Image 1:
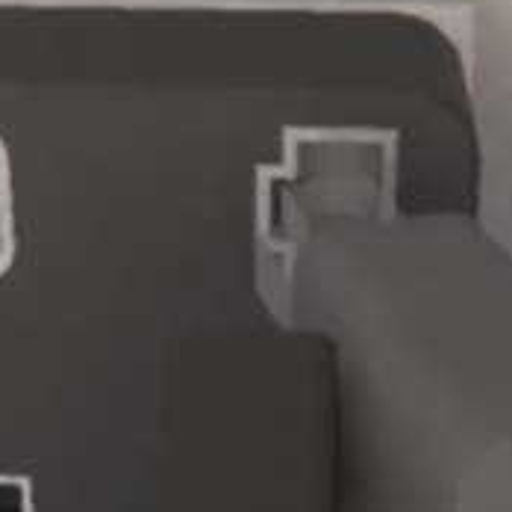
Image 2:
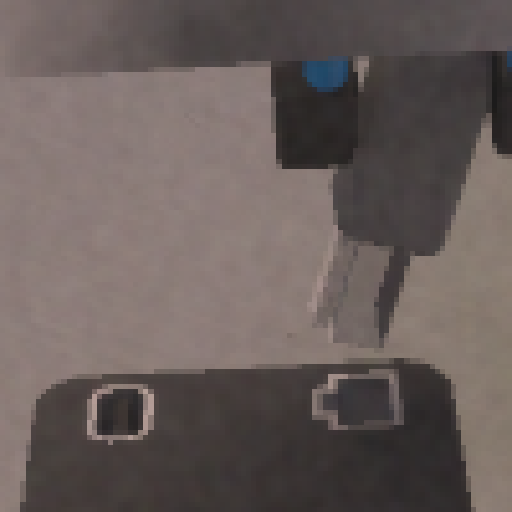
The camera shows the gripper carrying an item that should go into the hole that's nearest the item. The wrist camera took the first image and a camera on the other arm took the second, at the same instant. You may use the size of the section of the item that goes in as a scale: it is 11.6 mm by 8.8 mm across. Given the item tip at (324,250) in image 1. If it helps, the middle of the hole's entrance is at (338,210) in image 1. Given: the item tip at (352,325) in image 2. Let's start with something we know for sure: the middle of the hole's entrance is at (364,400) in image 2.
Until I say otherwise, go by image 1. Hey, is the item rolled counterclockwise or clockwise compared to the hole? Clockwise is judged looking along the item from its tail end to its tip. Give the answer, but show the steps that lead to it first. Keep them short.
Across its tip, its midline runs from (268,257) to (379,242)
Matched to the hole, that would run from (268,256) to (379,244)
So it's rolled about 2° counterclockwise
=> counterclockwise
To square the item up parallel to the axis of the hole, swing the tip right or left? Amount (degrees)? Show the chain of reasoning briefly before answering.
Tip at (324,250)
30 mm back along its center line: (469,436)
If it were straight, that would be at (311,446)
The difference has a component of 158.3 px right
At about 16.89 px/mm, that's 158.3 / 16.89 = 9.4 mm
Its tail end leans asin(9.4 / 30) = 18° that way, so its tip points left
=> right, 18°
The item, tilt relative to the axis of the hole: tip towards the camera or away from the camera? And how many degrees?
away, 1°
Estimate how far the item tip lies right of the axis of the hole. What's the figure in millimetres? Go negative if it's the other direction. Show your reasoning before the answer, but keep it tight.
Tip at (324,250), hole at (338,210)
Gap along the axis ≈ 10.5 mm
Pushed straight in, it lands at (327,201)
Its miss has a component of 11.5 px left
Scale that way ≈ 12.09 px/mm
Offset = 11.5 / 12.09 = 1.0 mm
=> -1.0
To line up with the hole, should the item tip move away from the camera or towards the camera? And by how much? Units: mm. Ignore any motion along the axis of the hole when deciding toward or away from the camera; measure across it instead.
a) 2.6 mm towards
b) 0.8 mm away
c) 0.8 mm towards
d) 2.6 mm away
b
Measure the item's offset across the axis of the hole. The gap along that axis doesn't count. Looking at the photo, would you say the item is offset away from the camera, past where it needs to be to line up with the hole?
No
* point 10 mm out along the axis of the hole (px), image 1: (336,257)
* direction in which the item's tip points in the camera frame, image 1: [-0.27, -0.36, 0.89]
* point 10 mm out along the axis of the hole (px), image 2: (360,331)
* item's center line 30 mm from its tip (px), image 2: (418,113)
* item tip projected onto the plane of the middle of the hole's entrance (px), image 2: (357,397)
